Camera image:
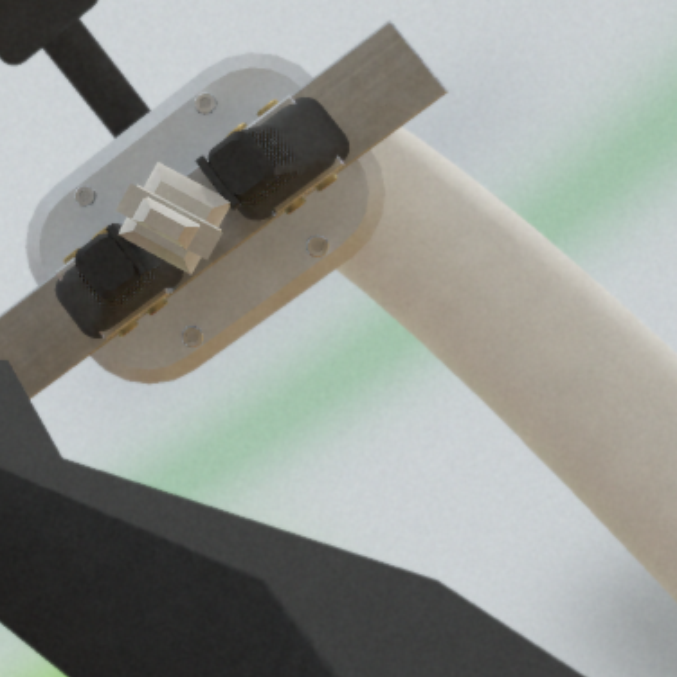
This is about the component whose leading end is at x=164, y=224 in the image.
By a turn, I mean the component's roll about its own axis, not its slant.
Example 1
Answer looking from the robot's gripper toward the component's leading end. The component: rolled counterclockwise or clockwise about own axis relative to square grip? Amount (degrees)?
24 degrees clockwise
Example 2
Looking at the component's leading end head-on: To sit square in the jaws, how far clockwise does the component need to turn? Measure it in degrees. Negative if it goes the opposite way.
+24
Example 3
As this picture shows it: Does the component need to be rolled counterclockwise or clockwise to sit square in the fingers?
Clockwise
